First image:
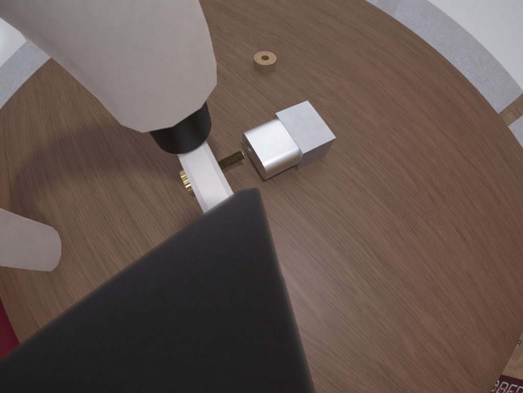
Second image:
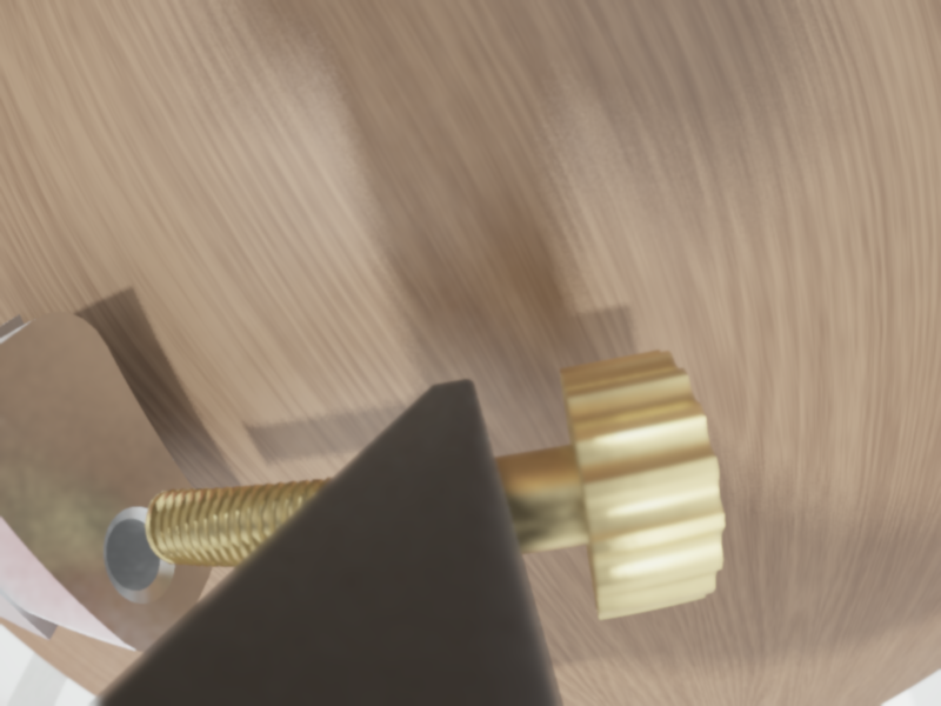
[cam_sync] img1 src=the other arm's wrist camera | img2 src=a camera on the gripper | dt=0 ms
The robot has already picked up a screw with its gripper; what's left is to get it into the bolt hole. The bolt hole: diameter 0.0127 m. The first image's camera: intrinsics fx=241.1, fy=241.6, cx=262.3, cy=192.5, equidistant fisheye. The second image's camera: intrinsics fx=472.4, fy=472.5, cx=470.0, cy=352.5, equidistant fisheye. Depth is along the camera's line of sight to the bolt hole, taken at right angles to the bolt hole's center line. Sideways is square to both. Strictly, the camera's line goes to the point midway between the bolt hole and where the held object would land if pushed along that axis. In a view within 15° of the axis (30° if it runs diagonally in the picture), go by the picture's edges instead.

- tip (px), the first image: [242, 154]
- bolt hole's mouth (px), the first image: [248, 146]
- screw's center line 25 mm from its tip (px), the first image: [222, 164]
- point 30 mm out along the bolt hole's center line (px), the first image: [224, 158]
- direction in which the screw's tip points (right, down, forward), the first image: [0.87, -0.45, 0.18]
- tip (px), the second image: [170, 526]
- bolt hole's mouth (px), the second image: [141, 555]
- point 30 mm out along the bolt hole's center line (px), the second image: [278, 562]
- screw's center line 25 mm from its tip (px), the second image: [299, 525]
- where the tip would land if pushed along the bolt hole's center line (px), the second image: [134, 525]
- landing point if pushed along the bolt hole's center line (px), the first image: [250, 150]

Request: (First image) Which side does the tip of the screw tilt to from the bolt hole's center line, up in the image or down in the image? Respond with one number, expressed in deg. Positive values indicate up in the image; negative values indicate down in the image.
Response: 0

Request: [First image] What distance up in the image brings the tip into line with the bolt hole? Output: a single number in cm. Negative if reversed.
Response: 0.52

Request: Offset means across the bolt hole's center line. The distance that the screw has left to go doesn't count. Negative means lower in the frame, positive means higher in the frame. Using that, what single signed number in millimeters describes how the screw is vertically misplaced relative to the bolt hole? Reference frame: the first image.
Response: -5.2 mm

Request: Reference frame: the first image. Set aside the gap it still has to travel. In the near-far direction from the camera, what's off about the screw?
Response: It's too far from the camera.
